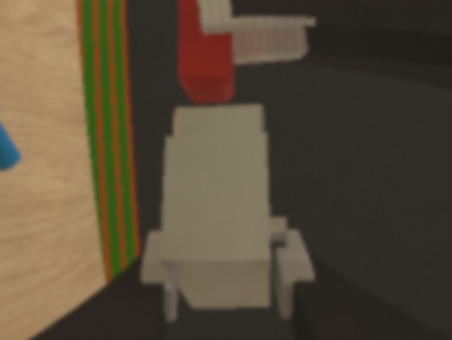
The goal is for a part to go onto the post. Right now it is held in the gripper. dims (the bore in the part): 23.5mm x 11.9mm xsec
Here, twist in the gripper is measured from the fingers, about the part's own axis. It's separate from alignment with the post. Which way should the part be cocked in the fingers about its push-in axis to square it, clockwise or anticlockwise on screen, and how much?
clockwise, 6°
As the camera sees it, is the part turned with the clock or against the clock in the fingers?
against
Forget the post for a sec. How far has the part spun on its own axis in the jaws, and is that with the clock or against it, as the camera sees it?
6 degrees against the clock
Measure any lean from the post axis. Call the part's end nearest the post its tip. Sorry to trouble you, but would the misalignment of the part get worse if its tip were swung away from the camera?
Yes
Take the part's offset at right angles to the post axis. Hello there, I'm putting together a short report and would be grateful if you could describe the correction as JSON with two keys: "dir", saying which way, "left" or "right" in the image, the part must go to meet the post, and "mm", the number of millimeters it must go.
{"dir": "left", "mm": 3.3}
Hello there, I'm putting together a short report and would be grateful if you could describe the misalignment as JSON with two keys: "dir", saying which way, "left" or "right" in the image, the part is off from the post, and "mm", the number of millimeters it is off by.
{"dir": "right", "mm": 3.3}
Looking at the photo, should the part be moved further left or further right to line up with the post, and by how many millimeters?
Further left, 3.3 mm
